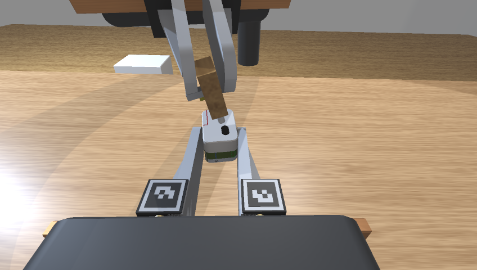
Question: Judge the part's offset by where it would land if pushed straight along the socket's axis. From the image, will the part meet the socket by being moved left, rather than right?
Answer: No
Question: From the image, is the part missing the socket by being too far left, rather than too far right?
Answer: Yes
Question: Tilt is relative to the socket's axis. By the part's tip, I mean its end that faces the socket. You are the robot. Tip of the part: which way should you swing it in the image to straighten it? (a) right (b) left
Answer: b
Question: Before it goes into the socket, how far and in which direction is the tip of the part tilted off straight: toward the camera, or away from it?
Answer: 4° toward the camera
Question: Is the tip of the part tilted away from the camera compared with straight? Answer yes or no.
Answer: no
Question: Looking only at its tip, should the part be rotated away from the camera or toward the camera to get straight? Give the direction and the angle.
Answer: Away from the camera, 4°
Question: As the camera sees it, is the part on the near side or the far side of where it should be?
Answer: the near side
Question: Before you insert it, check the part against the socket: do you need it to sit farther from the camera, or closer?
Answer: Farther
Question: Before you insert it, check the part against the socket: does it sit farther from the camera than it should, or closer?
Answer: Closer
